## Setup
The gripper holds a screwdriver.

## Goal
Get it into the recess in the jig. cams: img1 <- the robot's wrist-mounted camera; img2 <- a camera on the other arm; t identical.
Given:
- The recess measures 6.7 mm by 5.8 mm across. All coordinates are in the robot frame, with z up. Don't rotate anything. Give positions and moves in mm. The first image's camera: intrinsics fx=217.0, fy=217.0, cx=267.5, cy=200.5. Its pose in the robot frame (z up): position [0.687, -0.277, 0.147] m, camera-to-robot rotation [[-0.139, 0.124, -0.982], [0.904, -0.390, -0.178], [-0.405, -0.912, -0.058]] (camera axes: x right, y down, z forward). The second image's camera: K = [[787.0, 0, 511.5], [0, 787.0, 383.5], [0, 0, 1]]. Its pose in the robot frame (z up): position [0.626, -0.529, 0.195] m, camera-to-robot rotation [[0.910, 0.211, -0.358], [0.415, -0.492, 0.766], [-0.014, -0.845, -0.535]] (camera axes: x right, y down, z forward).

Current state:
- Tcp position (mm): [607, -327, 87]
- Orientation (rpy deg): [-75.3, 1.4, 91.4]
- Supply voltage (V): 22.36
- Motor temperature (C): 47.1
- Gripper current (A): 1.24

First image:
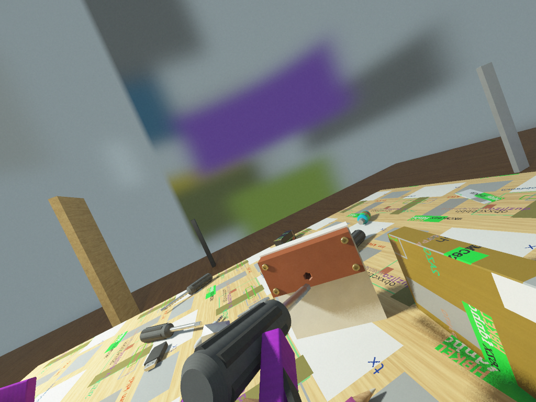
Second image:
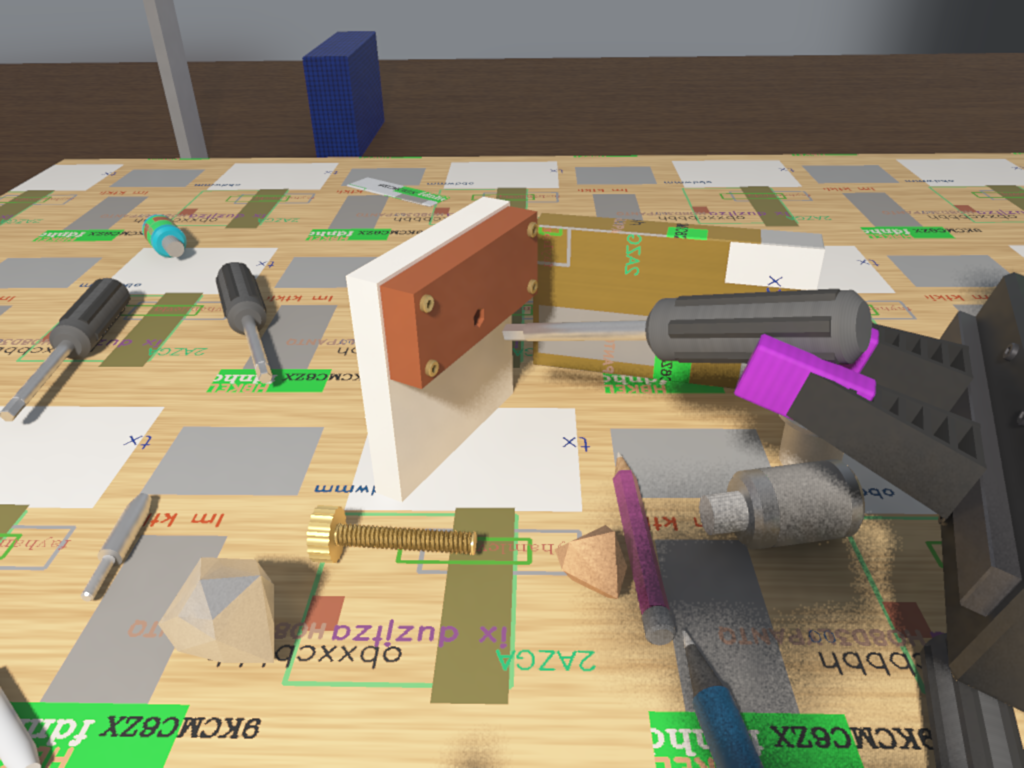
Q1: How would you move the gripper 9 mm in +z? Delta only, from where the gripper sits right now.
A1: [0, 0, 9]
